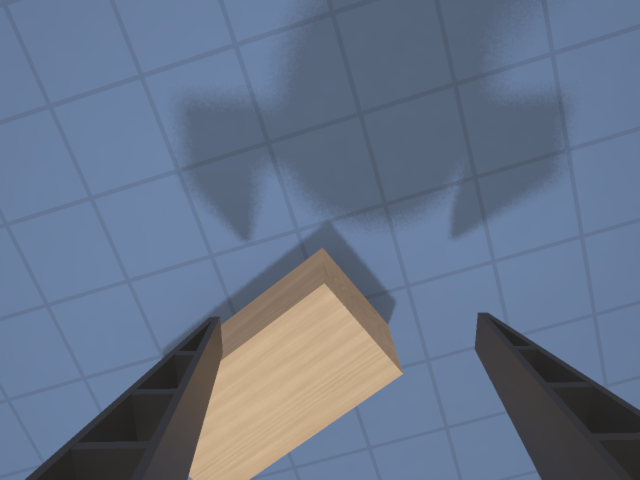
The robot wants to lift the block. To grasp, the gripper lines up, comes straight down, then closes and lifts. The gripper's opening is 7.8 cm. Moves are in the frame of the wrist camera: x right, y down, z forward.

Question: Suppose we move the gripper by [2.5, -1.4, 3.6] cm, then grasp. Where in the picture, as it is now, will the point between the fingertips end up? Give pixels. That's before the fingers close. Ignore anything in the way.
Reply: [411, 278]

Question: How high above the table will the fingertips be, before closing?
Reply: 2.1 cm

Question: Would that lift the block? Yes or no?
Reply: No

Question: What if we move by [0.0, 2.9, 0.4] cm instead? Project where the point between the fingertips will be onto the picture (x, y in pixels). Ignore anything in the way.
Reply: [348, 422]

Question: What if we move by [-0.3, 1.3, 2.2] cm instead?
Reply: [338, 360]
